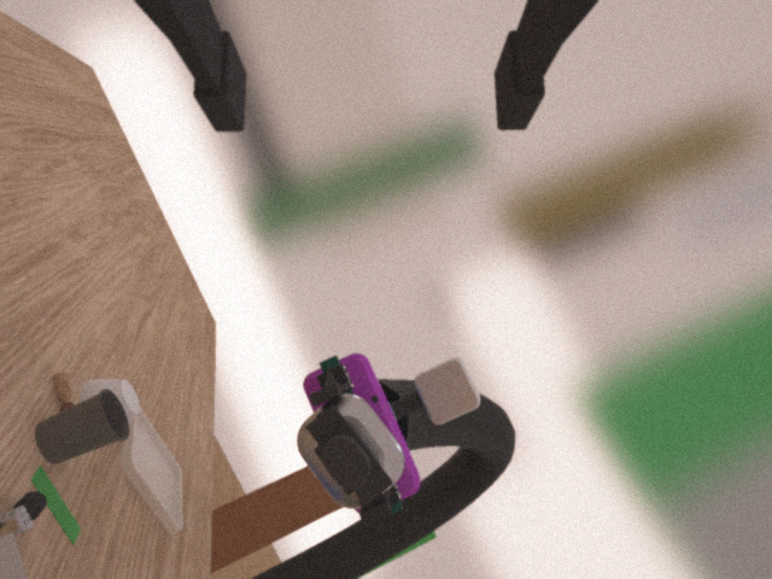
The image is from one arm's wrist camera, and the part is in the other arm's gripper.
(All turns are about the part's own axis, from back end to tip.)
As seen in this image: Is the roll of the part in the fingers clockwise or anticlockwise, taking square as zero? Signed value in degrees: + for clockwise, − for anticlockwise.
-14.3
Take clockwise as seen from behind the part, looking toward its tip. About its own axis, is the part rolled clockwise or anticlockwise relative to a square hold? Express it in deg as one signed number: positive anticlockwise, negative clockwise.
-14.3
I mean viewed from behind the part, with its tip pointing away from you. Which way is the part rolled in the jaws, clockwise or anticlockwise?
Clockwise
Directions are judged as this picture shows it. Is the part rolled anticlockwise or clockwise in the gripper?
Anticlockwise
